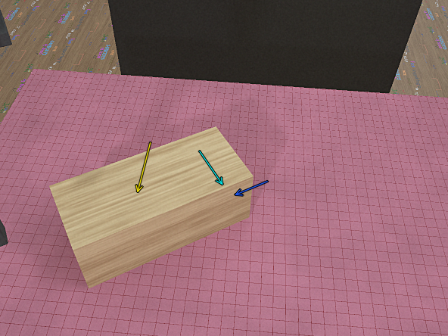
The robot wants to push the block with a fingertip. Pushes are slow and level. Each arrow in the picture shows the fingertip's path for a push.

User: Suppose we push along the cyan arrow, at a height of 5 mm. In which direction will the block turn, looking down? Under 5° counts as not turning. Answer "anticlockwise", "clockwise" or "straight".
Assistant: clockwise
